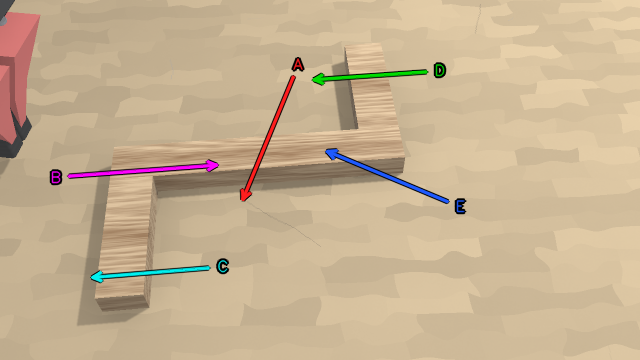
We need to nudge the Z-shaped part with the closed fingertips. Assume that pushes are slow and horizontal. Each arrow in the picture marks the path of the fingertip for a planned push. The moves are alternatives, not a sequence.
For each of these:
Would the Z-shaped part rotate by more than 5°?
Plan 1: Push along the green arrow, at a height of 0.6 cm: Yes.
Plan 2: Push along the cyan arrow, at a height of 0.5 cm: Yes.
